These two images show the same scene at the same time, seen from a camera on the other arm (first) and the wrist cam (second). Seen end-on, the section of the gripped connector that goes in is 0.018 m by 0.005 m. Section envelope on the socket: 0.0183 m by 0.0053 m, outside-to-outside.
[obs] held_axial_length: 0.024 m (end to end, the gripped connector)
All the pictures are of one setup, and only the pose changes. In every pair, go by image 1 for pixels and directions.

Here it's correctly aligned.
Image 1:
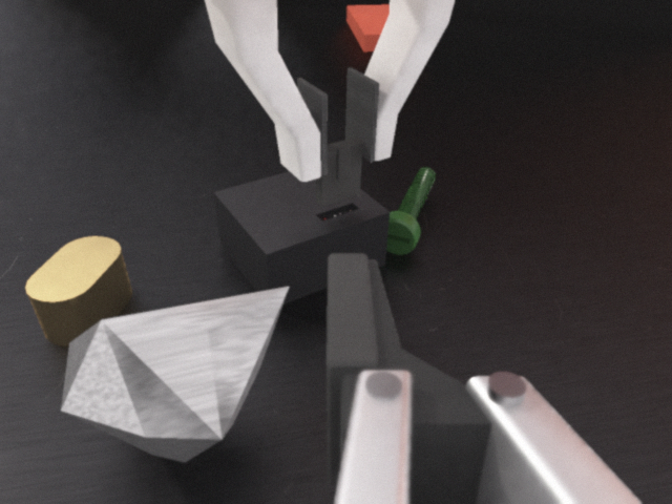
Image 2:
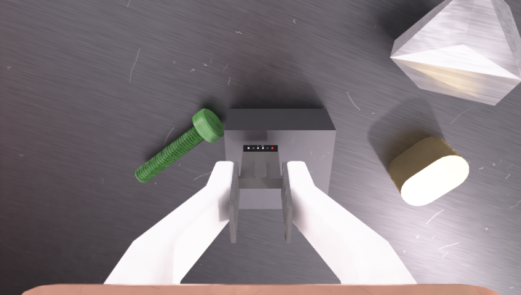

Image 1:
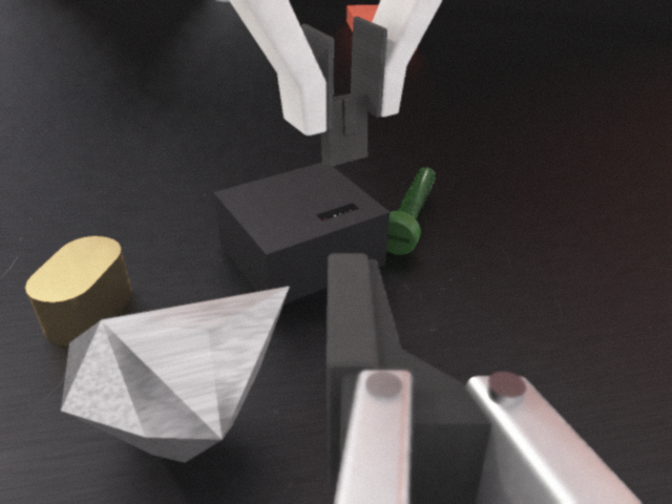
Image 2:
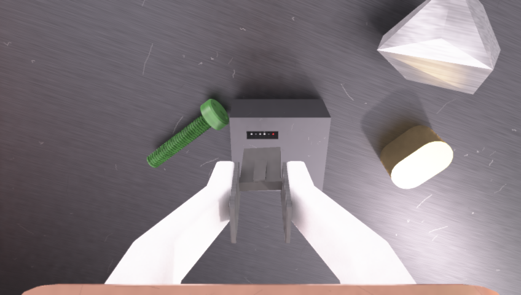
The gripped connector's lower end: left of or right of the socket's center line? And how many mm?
2.5 mm right
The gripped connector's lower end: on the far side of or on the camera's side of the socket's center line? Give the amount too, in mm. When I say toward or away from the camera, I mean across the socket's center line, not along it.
3.6 mm to the camera's side
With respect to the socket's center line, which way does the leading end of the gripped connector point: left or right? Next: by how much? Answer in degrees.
3 degrees right
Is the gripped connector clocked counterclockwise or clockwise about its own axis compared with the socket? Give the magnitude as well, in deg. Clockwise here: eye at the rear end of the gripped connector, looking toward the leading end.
6 degrees counterclockwise
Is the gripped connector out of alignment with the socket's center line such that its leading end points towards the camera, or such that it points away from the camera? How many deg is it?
10 degrees towards
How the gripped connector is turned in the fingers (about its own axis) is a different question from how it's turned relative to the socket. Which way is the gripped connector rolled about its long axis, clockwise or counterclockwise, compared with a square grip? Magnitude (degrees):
6 degrees counterclockwise
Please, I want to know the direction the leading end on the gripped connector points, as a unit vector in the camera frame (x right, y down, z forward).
[0.04, 0.89, 0.45]
